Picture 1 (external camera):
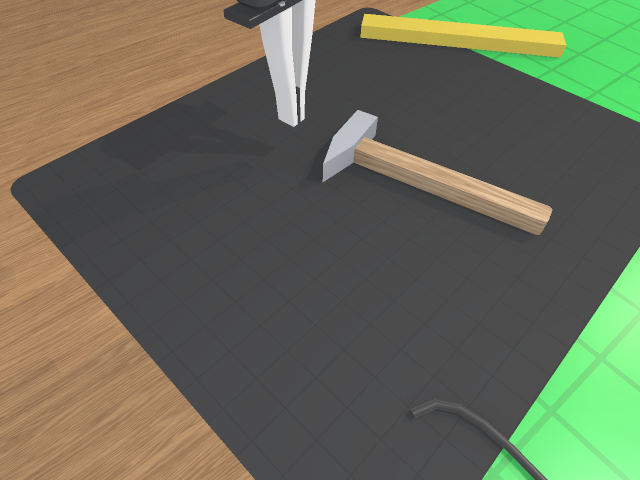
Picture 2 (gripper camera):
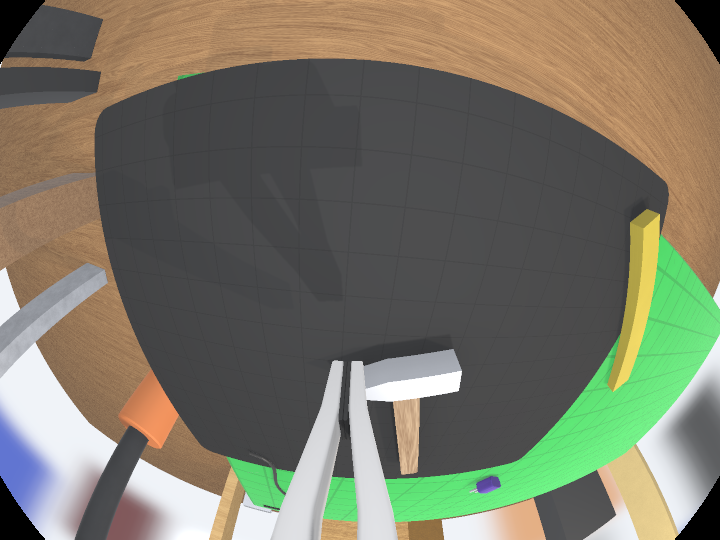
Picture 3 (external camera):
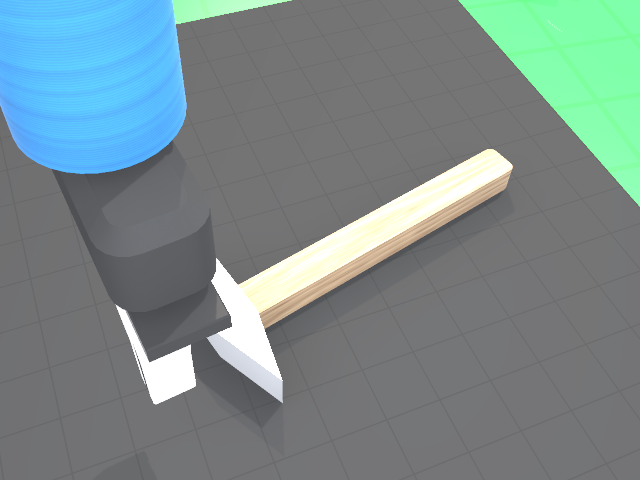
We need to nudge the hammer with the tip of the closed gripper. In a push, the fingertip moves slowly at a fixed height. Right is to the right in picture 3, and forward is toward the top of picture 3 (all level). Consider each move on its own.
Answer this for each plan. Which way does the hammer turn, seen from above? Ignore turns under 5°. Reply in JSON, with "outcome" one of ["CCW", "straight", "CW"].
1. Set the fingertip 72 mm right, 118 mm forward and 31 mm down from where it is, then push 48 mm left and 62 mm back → {"outcome": "CW"}
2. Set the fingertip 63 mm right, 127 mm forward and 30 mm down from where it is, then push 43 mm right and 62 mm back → {"outcome": "CW"}
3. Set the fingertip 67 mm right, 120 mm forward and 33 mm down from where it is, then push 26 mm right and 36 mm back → {"outcome": "CW"}
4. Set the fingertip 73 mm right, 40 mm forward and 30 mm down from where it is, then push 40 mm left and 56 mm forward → {"outcome": "CCW"}
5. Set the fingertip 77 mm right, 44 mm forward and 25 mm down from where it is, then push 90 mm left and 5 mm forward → {"outcome": "CW"}
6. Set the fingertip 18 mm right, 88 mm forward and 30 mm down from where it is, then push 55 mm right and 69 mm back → {"outcome": "CW"}
